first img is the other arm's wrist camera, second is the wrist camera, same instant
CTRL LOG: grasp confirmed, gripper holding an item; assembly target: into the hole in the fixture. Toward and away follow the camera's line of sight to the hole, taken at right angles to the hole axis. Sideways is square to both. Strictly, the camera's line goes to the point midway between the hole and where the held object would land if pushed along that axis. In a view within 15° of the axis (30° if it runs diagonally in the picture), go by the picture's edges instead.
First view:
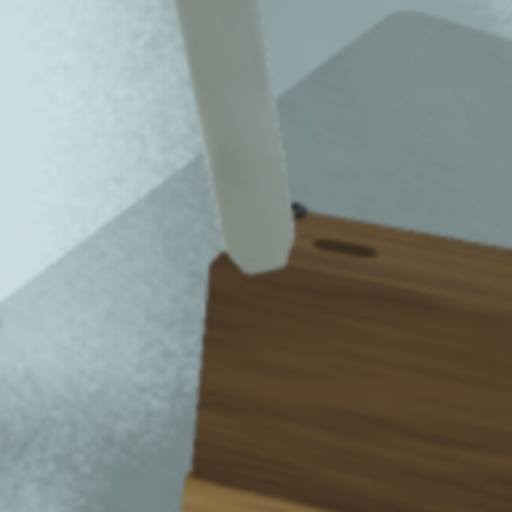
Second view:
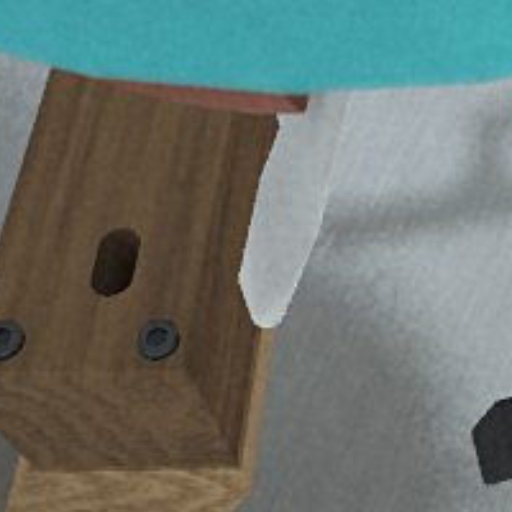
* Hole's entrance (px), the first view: (345, 248)
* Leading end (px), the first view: (264, 266)
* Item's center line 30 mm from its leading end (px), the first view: (225, 47)
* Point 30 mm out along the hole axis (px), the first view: (372, 61)
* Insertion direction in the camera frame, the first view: [-0.14, 0.94, 0.30]
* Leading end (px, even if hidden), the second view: (260, 300)
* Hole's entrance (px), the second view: (115, 261)
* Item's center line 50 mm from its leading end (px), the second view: (291, 199)
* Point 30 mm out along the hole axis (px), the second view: (59, 156)
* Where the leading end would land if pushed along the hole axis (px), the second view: (263, 309)
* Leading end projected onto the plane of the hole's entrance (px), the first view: (262, 286)
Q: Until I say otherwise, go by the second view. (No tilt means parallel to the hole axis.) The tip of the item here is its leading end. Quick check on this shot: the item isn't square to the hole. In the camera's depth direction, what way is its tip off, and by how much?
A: Away from the camera, 16°
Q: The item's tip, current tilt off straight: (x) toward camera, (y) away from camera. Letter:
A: y
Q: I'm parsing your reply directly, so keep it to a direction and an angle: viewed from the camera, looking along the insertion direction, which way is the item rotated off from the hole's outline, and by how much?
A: counterclockwise 26°
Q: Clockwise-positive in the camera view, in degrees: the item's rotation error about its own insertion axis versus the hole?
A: -26°
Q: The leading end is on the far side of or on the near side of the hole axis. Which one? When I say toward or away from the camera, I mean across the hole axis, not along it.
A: Near side
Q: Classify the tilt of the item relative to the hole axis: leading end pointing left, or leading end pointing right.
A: Left
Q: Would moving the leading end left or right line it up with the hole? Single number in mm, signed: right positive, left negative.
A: -15.5
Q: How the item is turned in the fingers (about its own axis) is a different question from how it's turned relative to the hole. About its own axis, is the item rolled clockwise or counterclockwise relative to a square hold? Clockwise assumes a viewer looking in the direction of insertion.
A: Counterclockwise
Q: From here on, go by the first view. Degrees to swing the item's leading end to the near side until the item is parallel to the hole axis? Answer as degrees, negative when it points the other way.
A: +11
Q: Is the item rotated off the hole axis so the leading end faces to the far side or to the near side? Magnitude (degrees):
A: Far side, 11°
